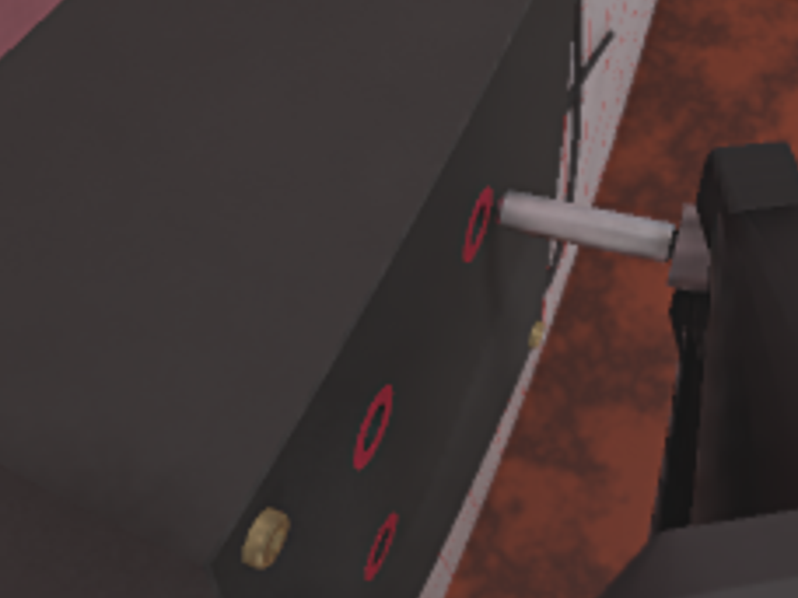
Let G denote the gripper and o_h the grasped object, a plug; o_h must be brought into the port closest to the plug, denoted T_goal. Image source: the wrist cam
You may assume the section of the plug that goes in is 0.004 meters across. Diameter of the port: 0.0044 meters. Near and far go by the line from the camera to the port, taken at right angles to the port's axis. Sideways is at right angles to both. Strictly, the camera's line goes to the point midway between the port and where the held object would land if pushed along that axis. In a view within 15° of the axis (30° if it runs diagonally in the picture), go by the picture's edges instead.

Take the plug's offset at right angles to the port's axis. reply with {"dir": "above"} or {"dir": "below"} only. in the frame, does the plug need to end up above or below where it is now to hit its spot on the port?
{"dir": "below"}
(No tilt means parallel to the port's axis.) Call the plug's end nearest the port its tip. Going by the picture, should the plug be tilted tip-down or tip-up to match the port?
tip-up
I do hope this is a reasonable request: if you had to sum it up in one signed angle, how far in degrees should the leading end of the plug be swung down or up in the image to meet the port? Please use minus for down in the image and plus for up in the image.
+2°
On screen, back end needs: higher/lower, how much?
Lower, 2°
